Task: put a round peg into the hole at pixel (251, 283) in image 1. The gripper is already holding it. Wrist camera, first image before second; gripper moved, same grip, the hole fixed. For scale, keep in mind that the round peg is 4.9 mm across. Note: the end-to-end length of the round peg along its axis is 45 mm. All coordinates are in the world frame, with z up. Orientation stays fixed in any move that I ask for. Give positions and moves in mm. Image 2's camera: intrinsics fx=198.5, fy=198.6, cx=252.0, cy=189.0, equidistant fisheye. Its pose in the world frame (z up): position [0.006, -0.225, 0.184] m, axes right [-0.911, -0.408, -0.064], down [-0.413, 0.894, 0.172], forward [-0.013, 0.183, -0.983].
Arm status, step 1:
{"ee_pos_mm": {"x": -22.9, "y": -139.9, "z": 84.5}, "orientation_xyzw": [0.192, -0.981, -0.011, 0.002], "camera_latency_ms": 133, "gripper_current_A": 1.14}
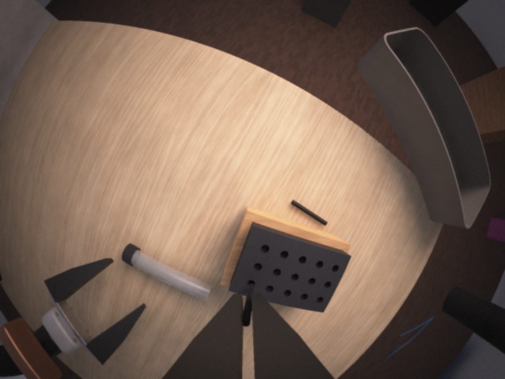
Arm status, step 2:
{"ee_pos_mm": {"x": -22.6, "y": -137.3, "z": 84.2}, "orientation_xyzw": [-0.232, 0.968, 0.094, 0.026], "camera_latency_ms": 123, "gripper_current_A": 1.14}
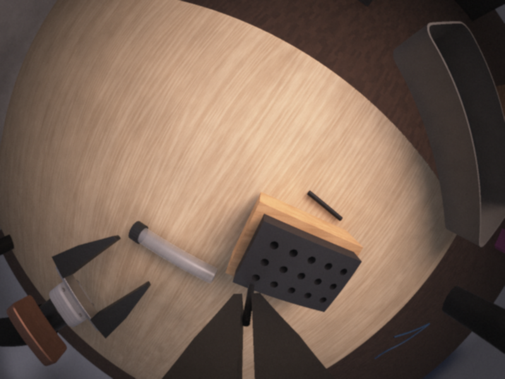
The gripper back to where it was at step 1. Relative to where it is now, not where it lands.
{"x": -0.3, "y": -2.6, "z": 0.3}
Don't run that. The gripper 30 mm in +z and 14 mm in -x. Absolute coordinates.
{"x": -36.6, "y": -137.3, "z": 114.2}
